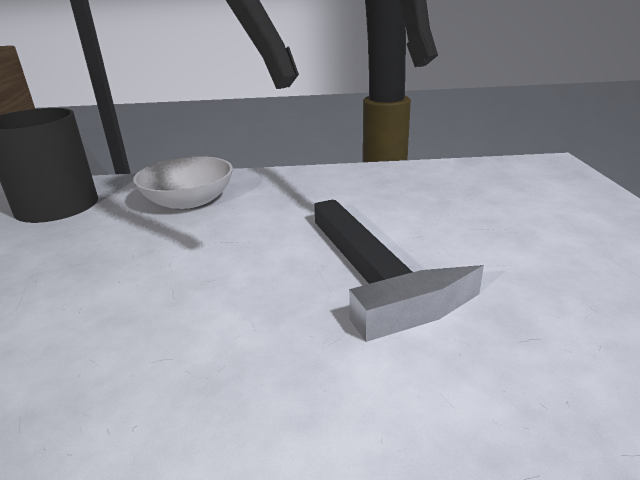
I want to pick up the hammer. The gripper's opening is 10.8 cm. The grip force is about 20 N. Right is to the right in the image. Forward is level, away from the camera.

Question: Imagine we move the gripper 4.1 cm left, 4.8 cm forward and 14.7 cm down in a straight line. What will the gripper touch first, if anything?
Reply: Nothing
